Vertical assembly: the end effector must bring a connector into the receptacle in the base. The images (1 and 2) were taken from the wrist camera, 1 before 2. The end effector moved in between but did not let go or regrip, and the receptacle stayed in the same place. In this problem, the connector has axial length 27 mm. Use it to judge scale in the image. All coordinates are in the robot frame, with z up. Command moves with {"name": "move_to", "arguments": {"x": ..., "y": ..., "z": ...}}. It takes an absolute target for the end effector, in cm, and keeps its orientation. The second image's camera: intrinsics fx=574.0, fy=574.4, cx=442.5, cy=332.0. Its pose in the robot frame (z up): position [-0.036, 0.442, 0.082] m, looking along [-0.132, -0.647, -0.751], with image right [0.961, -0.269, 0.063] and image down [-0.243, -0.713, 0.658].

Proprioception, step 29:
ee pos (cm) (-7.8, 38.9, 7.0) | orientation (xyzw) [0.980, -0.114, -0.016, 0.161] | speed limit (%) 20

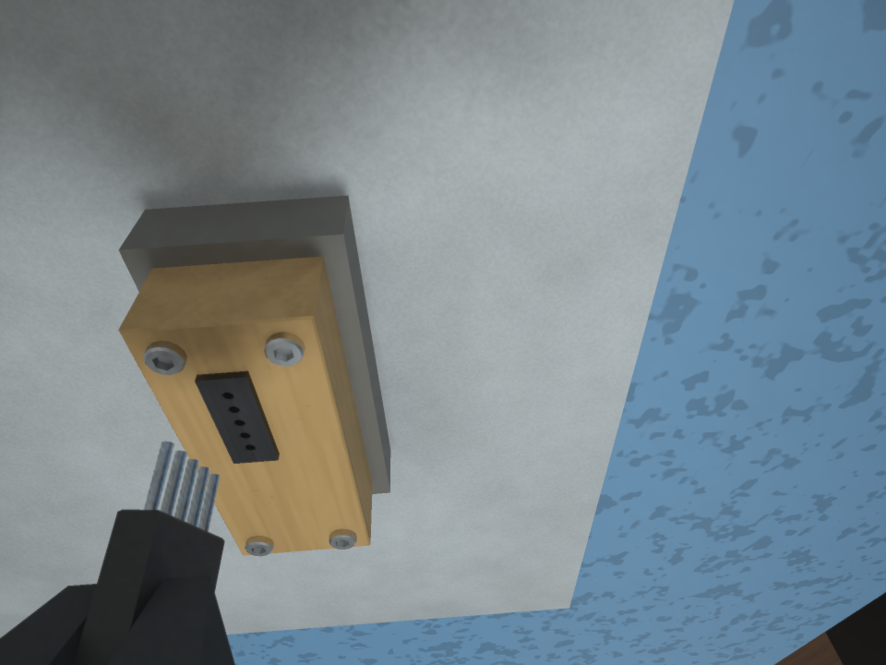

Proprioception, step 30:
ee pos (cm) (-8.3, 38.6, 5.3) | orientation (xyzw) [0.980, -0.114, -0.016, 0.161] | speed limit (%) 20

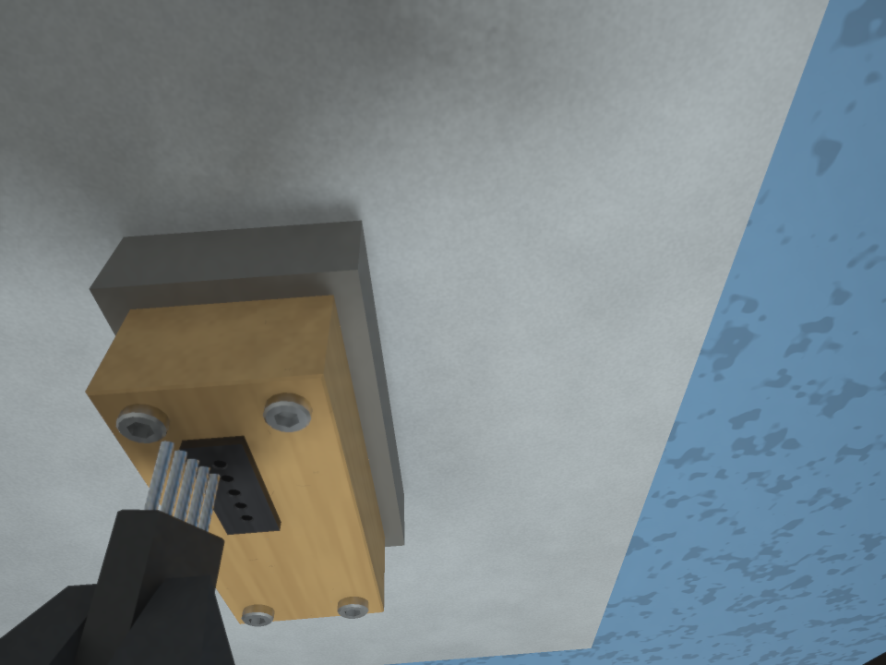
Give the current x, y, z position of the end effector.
(-8.3, 38.6, 5.3)
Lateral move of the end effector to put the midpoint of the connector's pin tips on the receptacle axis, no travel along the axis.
{"name": "move_to", "arguments": {"x": -8.6, "y": 37.2, "z": 5.3}}
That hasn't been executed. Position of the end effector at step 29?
(-7.8, 38.9, 7.0)
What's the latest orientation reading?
[0.980, -0.114, -0.016, 0.161]
